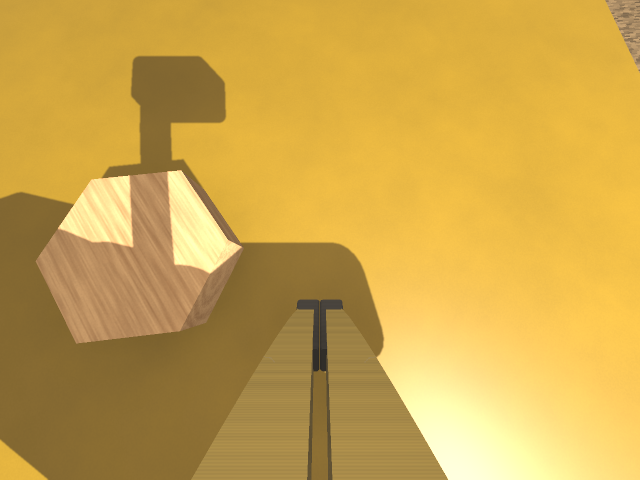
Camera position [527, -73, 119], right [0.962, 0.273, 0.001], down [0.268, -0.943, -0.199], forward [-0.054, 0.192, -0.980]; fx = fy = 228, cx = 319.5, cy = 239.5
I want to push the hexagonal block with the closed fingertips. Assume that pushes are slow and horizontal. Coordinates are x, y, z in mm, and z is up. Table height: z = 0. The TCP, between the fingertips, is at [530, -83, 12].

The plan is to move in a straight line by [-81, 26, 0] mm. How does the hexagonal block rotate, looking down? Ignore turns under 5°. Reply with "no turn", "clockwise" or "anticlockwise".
anticlockwise
